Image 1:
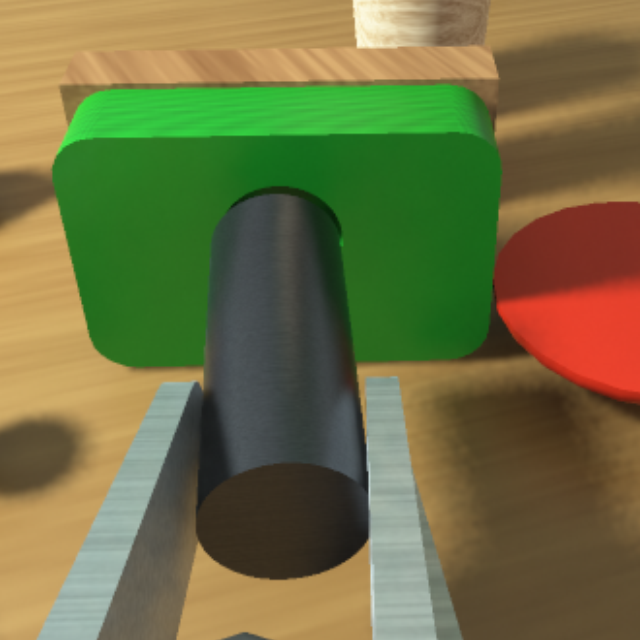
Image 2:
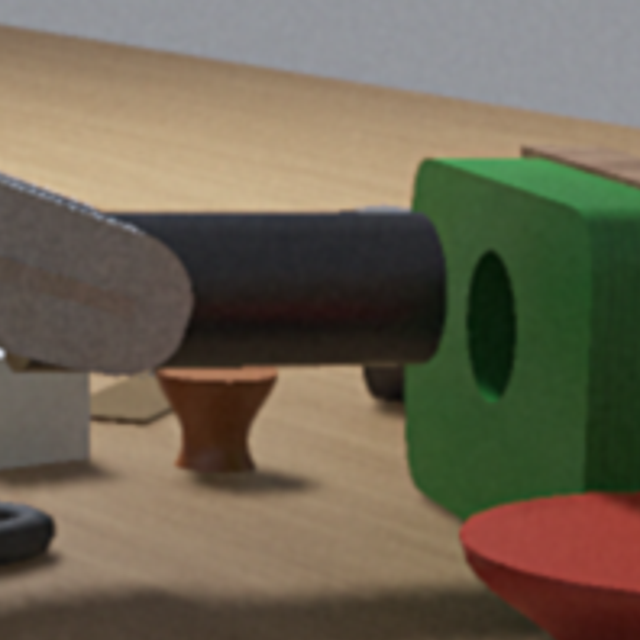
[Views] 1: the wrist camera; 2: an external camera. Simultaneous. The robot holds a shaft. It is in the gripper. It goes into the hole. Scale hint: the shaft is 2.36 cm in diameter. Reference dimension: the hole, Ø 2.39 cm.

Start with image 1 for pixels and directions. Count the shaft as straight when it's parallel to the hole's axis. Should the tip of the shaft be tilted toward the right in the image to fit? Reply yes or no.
yes

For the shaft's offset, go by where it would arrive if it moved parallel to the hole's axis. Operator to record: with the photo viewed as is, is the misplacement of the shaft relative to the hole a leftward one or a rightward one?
Leftward

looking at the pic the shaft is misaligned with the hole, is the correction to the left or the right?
to the right

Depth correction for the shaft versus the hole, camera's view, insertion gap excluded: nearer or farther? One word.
farther

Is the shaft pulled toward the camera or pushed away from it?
pulled
